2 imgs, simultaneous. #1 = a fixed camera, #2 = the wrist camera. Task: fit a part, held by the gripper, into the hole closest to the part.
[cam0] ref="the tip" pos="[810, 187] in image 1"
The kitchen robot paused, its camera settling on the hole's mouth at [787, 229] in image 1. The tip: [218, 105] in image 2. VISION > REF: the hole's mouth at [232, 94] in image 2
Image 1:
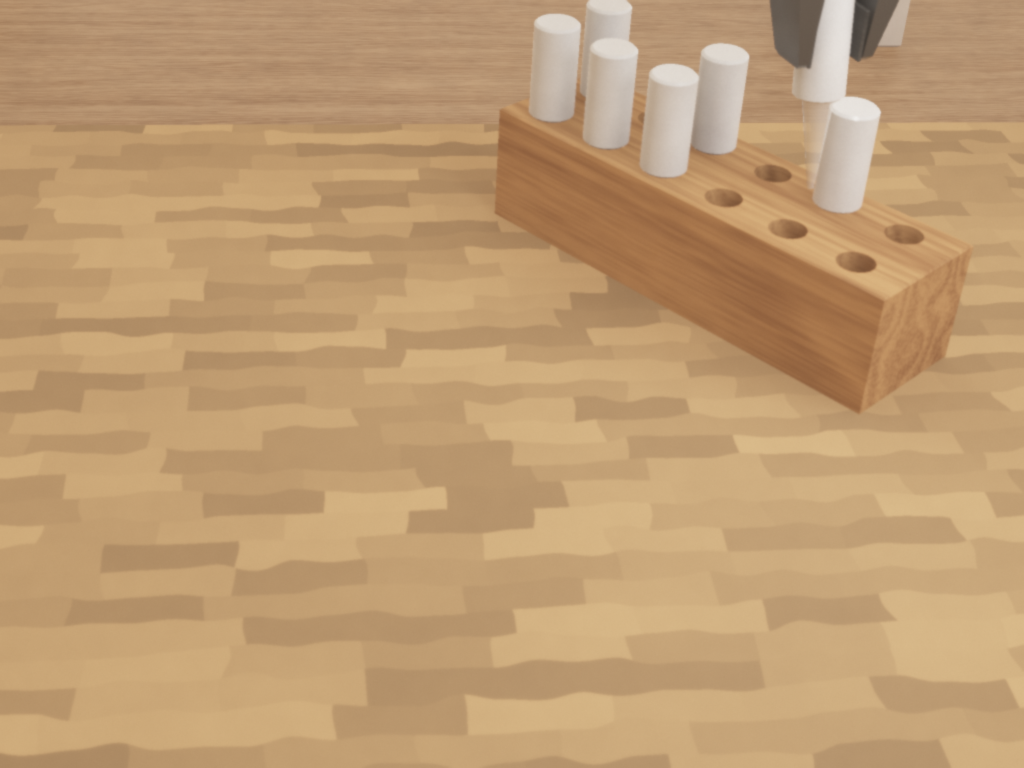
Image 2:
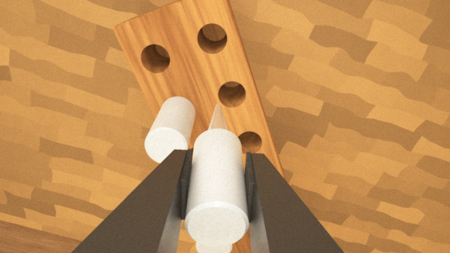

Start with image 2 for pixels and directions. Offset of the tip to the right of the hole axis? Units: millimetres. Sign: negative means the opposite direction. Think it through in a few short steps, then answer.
Tip at [218, 105], hole at [232, 94]
Gap along the axis ≈ 15.8 mm
Pushed straight in, it lands at [219, 94]
Its miss has a component of 12.8 px to the left
Scale that way ≈ 1.91 px/mm
Offset = 12.8 / 1.91 = 6.7 mm
Answer: -6.7
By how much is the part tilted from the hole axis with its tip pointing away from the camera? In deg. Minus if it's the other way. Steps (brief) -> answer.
If it were straight, the part would be seen about 21° from end-on
It's seen about 28° from end-on
Its tail end leans 28 - 21 = 7° further from the camera, so its tip points nearer to the camera
Answer: -7
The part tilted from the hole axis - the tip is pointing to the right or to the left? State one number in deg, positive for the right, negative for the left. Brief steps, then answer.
Tip at [218, 105]
50 mm back along its center line: [217, 172]
If it were straight, that would be at [214, 159]
The difference has a component of 3.2 px to the right
At about 2.92 px/mm, that's 3.2 / 2.92 = 1.1 mm
Its tail end leans asin(1.1 / 50) = 1° that way, so its tip points to the left
Answer: -1
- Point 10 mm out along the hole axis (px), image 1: [792, 205]
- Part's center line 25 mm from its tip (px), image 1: [815, 122]
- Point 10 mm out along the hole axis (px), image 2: [232, 101]
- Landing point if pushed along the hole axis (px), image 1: [803, 225]
